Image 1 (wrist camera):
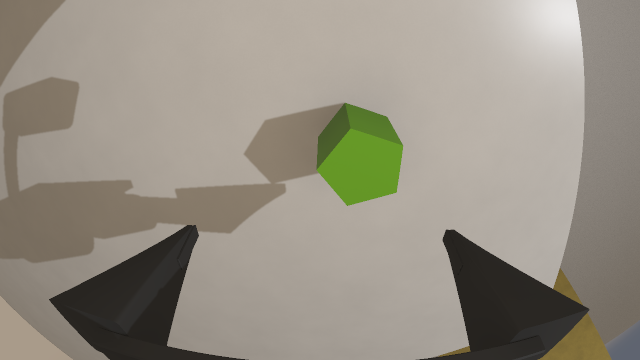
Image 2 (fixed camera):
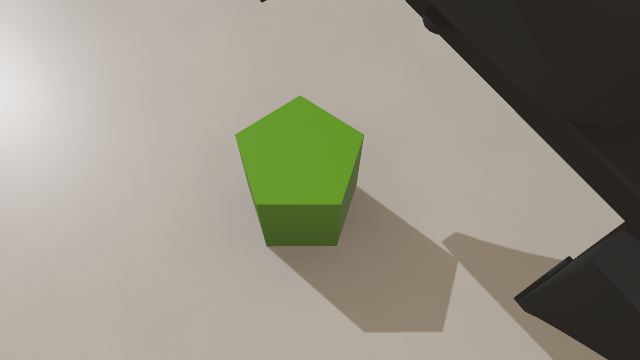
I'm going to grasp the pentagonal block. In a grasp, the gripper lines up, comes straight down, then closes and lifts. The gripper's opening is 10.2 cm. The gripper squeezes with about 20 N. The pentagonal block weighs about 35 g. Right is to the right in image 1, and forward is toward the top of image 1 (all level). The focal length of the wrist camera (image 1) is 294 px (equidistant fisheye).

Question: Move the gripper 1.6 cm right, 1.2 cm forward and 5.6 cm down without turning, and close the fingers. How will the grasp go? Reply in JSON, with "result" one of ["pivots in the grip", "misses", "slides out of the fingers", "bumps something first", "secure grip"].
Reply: {"result": "secure grip"}
